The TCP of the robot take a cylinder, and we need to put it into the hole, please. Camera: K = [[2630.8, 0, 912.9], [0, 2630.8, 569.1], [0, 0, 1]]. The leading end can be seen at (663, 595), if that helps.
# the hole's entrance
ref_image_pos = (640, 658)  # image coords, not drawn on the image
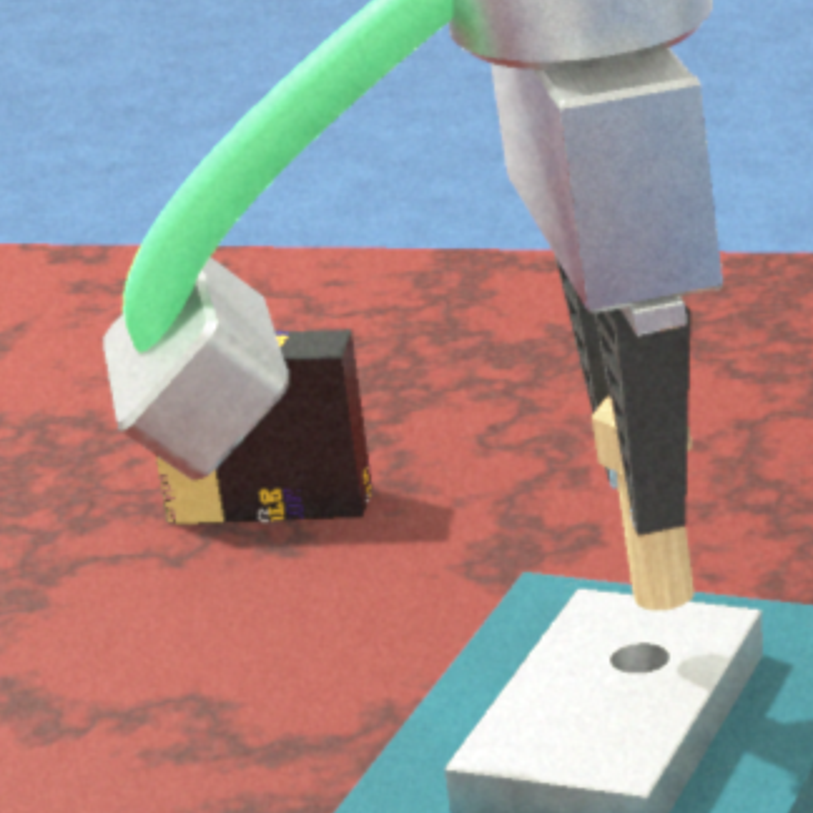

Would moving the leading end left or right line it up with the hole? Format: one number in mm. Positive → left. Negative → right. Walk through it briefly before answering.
Leading end at (663, 595), hole at (640, 658)
Gap along the axis ≈ 17.0 mm
Pushed straight in, it lands at (668, 652)
Its miss has a component of 28.3 px right
Scale that way ≈ 3.89 px/mm
Offset = 28.3 / 3.89 = 7.3 mm
Answer: 7.3
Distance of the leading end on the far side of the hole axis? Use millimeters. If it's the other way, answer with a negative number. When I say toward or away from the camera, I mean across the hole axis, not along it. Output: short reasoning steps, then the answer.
Leading end at (663, 595), hole at (640, 658)
Gap along the axis ≈ 17.0 mm
Pushed straight in, it lands at (668, 652)
Its miss has a component of 3.3 px to the far side
Scale that way ≈ 1.98 px/mm
Offset = 3.3 / 1.98 = 1.7 mm
Answer: 1.7
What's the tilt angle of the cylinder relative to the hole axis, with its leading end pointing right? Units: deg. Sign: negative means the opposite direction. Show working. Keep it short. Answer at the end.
Leading end at (663, 595)
10 mm back along its center line: (659, 562)
If it were straight, that would be at (661, 561)
The difference has a component of 2.0 px left
At about 3.96 px/mm, that's 2.0 / 3.96 = 0.5 mm
Its top leans asin(0.5 / 10) = 3° that way, so its leading end points right
Answer: 3
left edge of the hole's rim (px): (609, 660)
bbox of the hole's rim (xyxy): [609, 642, 670, 674]
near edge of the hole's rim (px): (641, 674)
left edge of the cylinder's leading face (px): (634, 599)
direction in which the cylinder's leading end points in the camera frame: [0.07, 0.87, 0.50]
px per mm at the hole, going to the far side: 2.0
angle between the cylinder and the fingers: 0 deg
